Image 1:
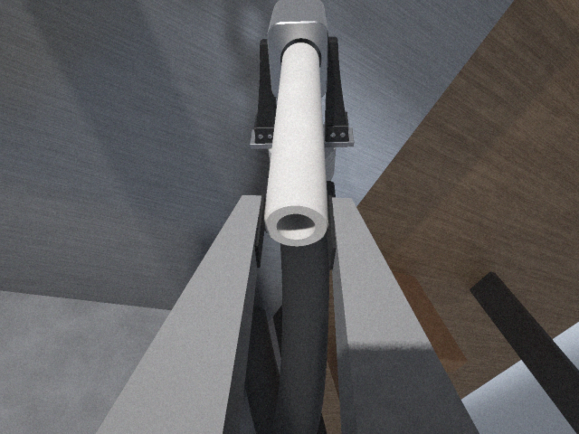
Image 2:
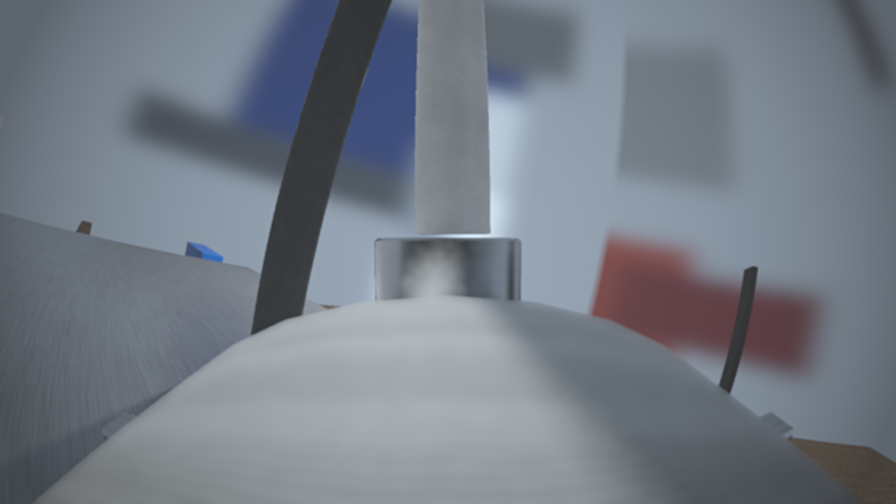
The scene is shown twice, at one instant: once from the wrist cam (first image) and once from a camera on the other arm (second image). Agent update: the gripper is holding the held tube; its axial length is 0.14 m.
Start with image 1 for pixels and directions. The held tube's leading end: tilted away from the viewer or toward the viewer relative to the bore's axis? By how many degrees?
toward, 2°
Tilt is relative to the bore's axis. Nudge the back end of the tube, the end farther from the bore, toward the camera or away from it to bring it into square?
Toward the camera
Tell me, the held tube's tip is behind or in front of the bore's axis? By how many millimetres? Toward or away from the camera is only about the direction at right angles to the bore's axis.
behind, 0.4 mm
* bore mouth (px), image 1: (301, 60)
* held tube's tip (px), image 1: (300, 62)
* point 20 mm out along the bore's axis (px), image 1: (300, 72)
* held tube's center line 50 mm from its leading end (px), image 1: (299, 101)
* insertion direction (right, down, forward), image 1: [0.02, -0.69, 0.72]
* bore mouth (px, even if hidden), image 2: (453, 240)
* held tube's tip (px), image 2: (452, 234)
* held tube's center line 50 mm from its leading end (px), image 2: (452, 84)
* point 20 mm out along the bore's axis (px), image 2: (453, 177)
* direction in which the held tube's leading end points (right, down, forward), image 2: [0.00, 1.00, 0.05]
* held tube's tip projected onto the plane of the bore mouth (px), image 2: (452, 240)
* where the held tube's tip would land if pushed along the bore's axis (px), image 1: (300, 60)
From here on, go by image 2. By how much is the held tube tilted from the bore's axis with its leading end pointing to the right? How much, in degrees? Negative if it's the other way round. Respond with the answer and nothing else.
0
